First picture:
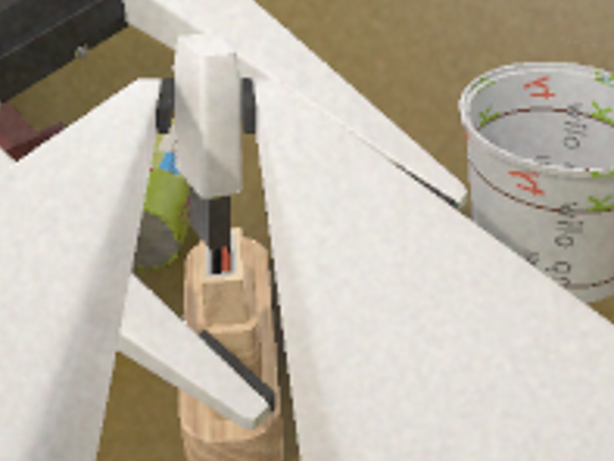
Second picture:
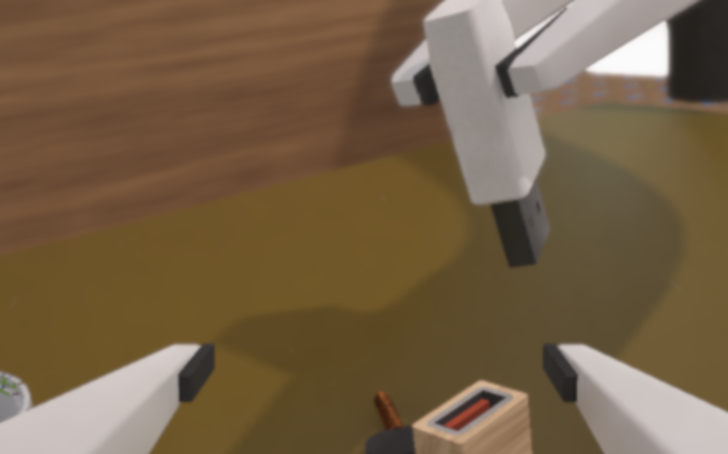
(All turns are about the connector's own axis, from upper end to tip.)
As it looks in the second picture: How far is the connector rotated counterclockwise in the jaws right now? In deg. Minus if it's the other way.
21

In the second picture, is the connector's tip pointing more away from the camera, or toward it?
Away

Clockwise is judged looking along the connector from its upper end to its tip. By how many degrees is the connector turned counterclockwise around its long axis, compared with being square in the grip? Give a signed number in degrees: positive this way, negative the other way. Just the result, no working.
21
